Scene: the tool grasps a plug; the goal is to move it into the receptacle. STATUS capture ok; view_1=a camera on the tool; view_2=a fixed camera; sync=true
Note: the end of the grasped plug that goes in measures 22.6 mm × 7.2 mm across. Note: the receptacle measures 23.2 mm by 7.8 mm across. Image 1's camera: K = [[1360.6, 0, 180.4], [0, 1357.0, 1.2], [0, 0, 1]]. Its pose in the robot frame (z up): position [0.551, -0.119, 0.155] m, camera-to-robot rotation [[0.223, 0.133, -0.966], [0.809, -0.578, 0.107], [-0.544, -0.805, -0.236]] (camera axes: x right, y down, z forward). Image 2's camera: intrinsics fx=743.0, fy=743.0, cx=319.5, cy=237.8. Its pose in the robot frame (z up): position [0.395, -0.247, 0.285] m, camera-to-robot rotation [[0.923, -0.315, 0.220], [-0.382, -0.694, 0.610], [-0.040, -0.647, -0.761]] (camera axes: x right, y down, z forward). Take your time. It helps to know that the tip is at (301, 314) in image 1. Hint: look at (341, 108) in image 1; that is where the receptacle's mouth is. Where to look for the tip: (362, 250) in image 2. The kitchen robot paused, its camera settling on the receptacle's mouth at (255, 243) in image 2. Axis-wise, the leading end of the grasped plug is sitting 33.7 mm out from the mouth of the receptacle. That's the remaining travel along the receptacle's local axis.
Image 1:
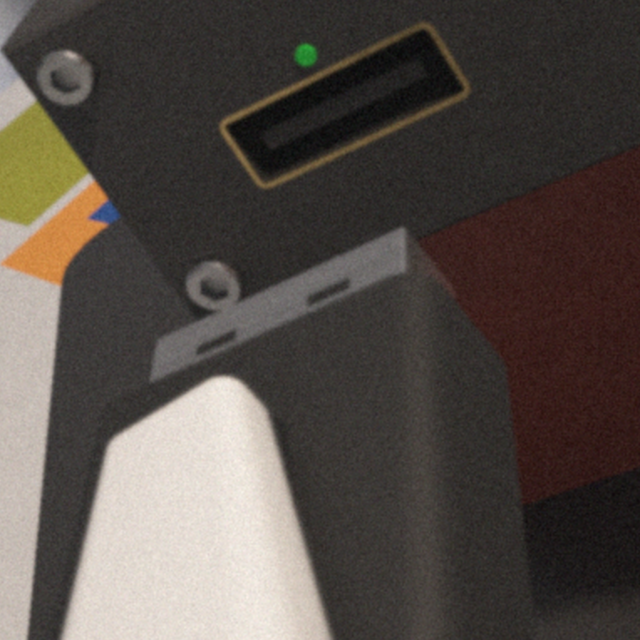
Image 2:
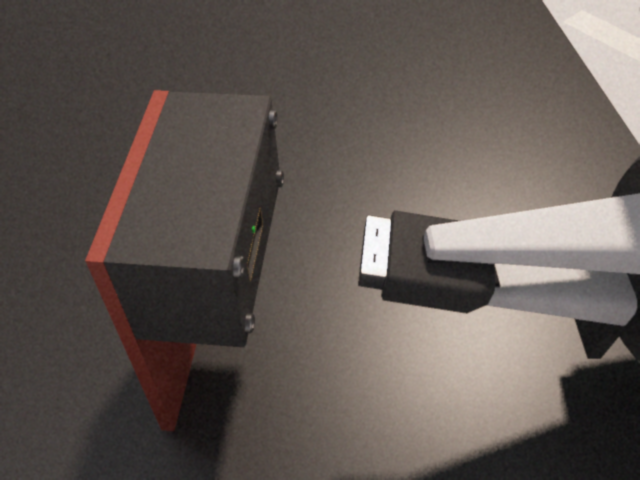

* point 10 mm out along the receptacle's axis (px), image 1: (331, 159)
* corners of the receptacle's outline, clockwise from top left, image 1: (222, 125), (425, 25), (466, 90), (263, 185)
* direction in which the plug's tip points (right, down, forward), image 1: [0.12, -0.51, 0.85]
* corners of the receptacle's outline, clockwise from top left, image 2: (260, 208), (262, 224), (250, 280), (247, 264)
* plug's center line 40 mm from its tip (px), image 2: (489, 270)
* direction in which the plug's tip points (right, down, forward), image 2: [-0.99, -0.16, 0.00]
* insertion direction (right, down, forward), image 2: [-0.99, -0.06, 0.10]
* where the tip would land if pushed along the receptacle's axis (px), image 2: (255, 243)
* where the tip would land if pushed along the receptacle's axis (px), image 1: (341, 108)
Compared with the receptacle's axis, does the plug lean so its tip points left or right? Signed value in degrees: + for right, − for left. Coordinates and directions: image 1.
-5
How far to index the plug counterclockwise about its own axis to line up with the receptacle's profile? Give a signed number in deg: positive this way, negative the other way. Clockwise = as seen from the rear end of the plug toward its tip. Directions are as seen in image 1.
-2
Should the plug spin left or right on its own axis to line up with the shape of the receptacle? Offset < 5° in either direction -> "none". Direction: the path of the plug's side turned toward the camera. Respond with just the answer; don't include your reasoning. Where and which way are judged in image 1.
none
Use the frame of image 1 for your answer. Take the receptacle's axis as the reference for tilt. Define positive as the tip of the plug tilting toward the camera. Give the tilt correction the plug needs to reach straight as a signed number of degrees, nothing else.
-6
